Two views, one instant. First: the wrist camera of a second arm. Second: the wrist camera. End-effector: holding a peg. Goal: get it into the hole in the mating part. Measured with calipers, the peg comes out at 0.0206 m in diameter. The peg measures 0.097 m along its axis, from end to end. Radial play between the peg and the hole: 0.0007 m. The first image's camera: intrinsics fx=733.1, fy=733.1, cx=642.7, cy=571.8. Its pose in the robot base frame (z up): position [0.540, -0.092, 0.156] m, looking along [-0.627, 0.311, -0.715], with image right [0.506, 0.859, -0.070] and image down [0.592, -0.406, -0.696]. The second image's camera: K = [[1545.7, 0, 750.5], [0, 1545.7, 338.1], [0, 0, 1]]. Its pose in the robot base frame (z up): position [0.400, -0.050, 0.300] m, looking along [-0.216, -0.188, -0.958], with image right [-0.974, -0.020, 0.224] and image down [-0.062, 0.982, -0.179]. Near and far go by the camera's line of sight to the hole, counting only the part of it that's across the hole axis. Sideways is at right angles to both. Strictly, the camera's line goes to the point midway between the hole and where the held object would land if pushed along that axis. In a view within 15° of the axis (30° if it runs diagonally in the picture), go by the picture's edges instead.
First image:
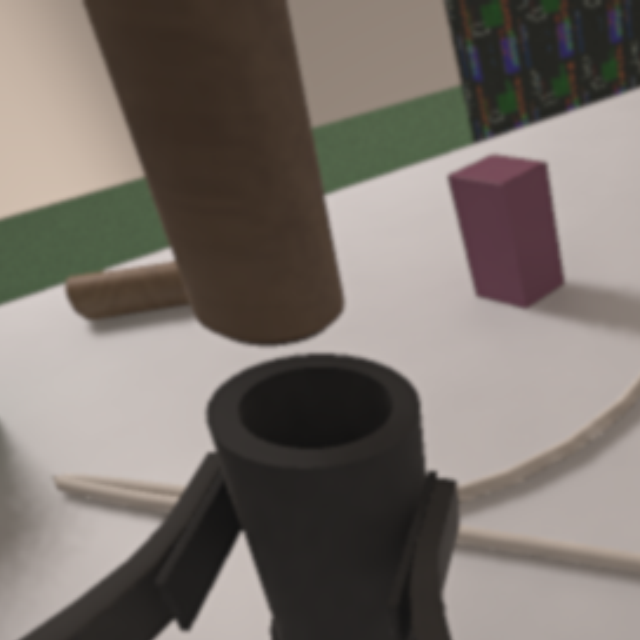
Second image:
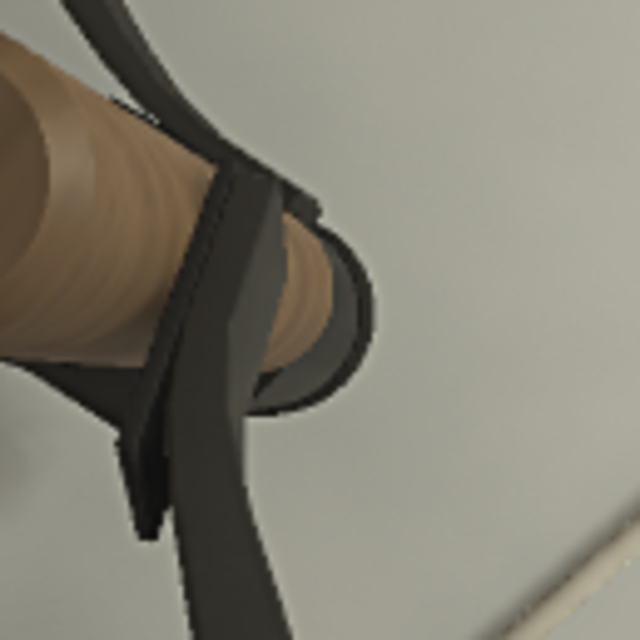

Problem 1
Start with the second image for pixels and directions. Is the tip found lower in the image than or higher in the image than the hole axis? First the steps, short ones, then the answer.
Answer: Tip at (249, 290), hole at (179, 304)
Gap along the axis ≈ 9.2 mm
Pushed straight in, it lands at (265, 292)
Its miss has a component of 11.5 px toward the top of the picture
Scale that way ≈ 7.85 px/mm
Offset = 11.5 / 7.85 = 1.5 mm
So: higher
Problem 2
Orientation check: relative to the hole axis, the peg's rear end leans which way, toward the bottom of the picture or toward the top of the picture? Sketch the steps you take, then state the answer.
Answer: Tip at (249, 290)
50 mm back along its center line: (132, 251)
If it were straight, that would be at (129, 271)
The difference has a component of 19.6 px toward the top of the picture
At about 11.15 px/mm, that's 19.6 / 11.15 = 1.8 mm
Its rear end leans asin(1.8 / 50) = 2° that way, so its tip points toward the bottom of the picture
So: up
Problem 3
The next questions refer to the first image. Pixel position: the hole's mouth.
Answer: (317, 405)
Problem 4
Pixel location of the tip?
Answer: (275, 317)
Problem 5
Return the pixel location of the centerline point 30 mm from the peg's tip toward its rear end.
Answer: (212, 86)
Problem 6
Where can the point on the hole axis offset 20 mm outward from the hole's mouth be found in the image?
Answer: (291, 277)
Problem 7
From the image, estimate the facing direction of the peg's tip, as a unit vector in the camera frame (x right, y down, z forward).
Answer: [-0.11, 0.68, 0.72]
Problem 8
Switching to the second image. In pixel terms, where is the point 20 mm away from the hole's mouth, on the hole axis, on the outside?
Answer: (133, 299)
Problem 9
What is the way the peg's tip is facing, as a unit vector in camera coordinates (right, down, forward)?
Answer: [-0.11, 0.04, 0.99]
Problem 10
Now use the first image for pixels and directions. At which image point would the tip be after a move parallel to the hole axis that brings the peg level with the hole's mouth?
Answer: (287, 371)
